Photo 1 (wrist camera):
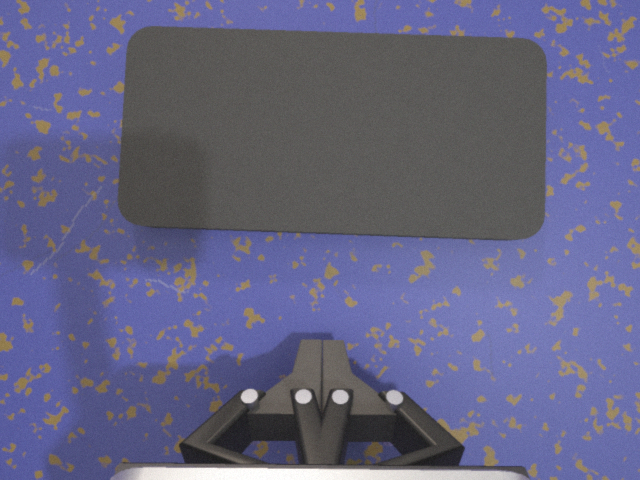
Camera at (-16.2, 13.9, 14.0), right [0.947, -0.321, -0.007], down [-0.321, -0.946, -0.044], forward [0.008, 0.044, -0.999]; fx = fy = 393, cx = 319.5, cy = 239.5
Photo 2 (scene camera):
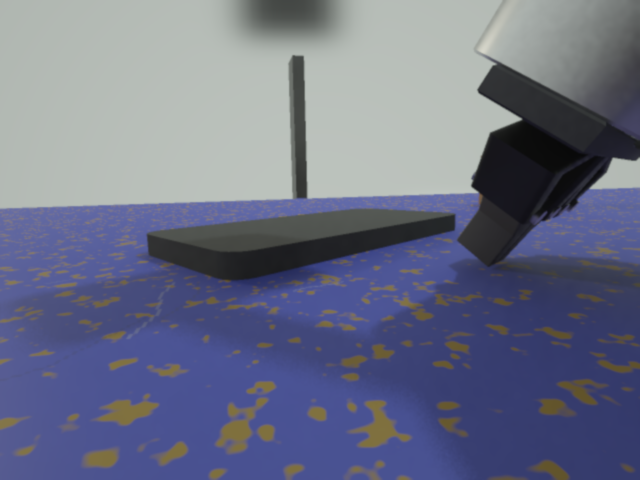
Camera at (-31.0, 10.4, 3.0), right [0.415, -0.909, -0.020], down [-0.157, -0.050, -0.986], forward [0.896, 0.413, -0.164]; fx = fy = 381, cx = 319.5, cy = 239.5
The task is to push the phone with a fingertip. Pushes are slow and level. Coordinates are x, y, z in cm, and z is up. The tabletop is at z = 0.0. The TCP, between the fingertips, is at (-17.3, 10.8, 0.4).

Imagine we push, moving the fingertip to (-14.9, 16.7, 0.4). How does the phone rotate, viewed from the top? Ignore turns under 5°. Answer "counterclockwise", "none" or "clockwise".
none

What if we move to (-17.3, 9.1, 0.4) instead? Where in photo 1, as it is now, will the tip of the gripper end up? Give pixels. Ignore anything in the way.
(338, 401)
